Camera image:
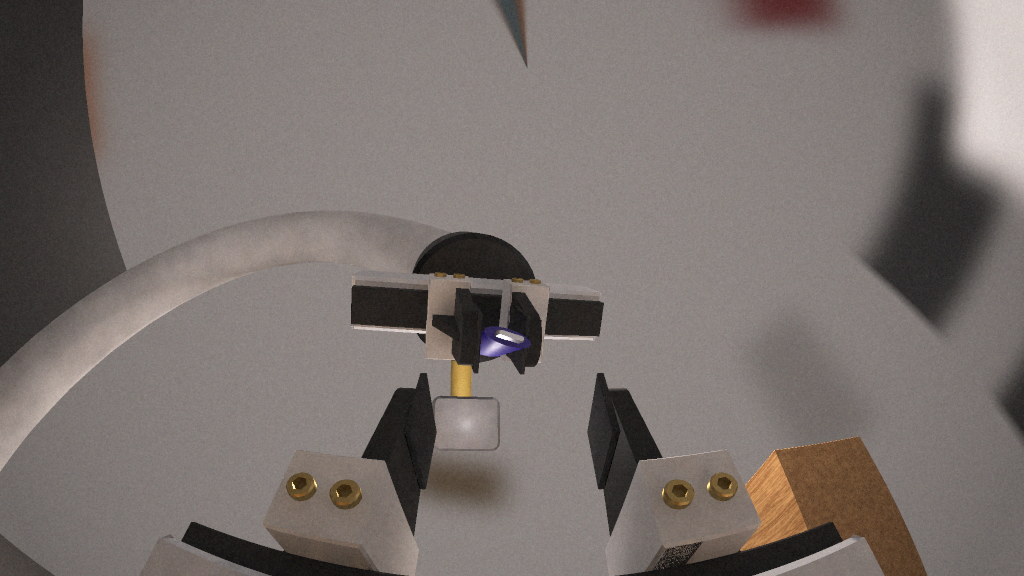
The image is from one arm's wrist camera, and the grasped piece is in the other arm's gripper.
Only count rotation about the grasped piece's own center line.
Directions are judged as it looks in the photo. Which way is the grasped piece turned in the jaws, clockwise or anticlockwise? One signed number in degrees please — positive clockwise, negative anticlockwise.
15.6
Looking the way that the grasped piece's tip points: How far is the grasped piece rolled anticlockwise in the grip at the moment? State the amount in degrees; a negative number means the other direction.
15.6
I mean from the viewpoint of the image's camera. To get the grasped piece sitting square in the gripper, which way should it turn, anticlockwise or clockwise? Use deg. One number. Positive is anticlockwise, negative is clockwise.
15.6
